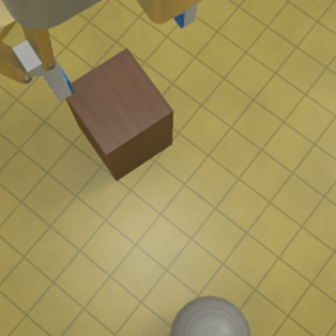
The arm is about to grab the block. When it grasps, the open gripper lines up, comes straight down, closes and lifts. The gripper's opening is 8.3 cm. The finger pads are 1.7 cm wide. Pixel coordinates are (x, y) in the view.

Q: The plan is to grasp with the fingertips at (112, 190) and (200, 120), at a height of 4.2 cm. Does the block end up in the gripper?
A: No
